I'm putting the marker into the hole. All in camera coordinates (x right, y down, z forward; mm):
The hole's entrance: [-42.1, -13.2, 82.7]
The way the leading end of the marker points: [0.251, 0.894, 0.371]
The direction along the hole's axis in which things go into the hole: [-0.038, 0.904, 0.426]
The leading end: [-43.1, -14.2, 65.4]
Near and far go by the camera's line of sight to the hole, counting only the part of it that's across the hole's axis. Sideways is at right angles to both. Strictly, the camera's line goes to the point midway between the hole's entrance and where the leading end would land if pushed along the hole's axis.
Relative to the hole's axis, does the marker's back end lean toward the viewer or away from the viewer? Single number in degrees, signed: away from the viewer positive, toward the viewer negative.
11
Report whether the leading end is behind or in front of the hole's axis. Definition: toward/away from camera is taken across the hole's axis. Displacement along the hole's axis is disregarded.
In front
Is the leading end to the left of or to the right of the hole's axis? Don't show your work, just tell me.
Left
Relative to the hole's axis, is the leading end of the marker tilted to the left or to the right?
Right
